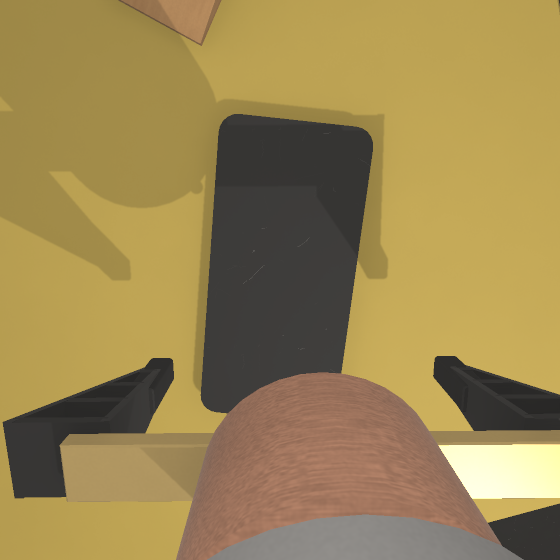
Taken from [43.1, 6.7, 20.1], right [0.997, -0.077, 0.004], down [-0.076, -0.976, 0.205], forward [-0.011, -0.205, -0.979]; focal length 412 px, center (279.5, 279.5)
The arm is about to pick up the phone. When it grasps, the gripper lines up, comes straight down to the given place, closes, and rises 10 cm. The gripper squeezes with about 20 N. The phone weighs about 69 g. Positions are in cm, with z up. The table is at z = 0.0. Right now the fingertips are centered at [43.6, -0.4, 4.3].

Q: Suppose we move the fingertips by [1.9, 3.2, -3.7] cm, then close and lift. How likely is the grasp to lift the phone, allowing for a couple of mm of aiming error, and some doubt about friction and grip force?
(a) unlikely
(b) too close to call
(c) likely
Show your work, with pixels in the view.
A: Open fingertips: [224, 272] and [445, 271]
Their height above the table: 0.7 cm
Way in: a finger hits the phone at [221, 282].
Answer: a
